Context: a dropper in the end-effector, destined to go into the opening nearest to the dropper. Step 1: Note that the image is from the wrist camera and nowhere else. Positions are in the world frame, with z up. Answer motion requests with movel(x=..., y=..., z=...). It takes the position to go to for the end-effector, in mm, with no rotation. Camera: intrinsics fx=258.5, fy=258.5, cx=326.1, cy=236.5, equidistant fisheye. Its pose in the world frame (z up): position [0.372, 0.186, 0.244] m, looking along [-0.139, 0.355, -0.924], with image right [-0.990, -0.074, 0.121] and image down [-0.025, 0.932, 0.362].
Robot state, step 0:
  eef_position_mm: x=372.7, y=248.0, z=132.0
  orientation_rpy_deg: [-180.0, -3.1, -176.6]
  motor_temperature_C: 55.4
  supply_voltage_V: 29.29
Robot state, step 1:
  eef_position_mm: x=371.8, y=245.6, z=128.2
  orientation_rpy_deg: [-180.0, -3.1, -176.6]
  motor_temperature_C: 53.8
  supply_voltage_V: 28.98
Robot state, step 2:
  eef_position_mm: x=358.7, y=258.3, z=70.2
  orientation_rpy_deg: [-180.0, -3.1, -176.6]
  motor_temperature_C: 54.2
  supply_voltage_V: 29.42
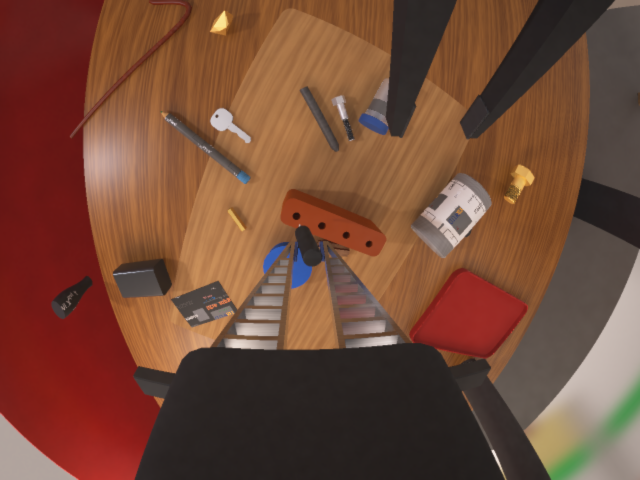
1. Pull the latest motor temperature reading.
54.2 C
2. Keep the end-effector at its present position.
movel(x=358.7, y=258.3, z=70.2)
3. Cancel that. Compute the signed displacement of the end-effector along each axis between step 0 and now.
x=-14.0, y=10.3, z=-61.8
